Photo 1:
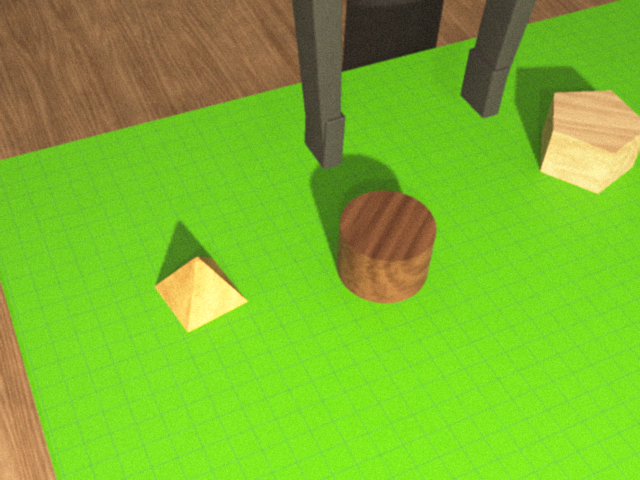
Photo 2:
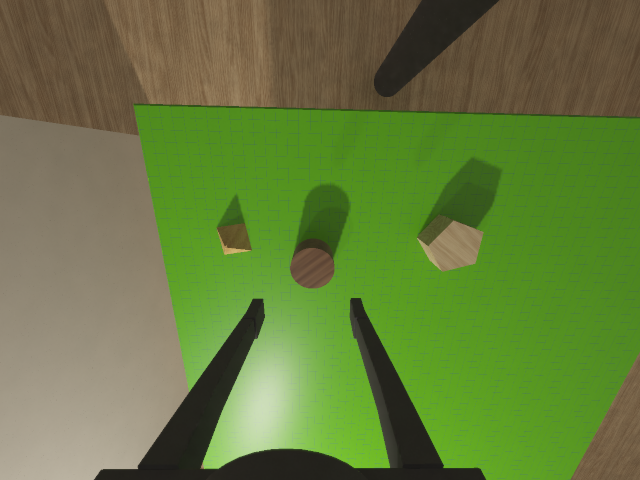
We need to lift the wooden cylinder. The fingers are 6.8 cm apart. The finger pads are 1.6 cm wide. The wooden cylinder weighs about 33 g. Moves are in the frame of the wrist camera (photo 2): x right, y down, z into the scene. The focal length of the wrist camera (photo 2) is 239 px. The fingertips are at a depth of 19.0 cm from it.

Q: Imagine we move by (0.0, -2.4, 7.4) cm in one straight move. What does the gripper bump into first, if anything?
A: Nothing

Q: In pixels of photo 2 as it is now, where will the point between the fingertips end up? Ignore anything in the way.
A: (310, 267)

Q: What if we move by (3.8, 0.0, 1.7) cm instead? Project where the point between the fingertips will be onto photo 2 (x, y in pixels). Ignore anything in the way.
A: (352, 302)

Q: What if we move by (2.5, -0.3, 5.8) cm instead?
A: (334, 288)
